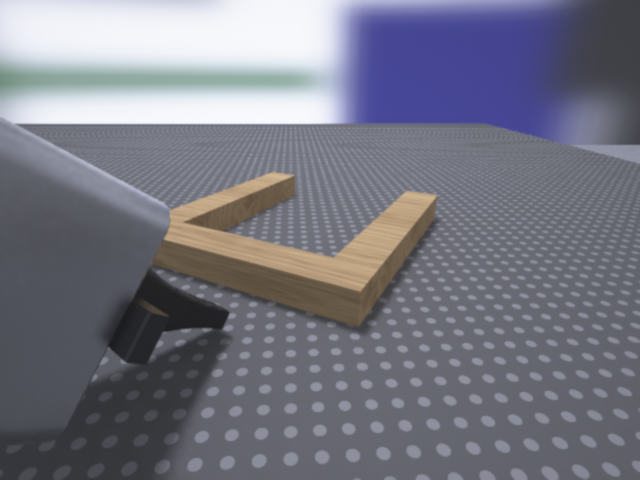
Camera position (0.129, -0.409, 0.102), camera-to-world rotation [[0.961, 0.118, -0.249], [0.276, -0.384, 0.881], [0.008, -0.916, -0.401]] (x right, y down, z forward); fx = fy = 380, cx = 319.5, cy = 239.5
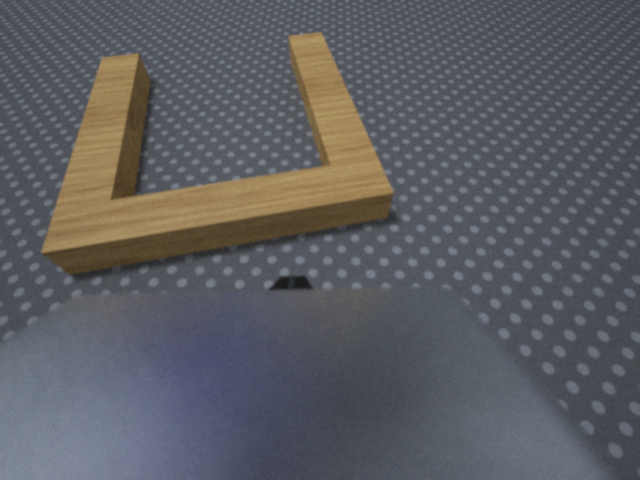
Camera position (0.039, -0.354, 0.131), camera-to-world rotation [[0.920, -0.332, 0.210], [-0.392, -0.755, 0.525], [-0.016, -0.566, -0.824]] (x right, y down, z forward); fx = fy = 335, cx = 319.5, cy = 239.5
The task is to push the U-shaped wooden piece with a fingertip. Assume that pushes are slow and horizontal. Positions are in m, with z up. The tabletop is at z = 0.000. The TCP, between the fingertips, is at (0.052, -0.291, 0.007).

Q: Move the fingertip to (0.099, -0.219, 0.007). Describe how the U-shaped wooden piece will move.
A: It slides, and turns counterclockwise by about 20° (seen from above).

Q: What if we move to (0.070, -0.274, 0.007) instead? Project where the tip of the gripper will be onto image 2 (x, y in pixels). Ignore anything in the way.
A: (318, 238)

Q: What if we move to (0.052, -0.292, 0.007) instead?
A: (294, 285)
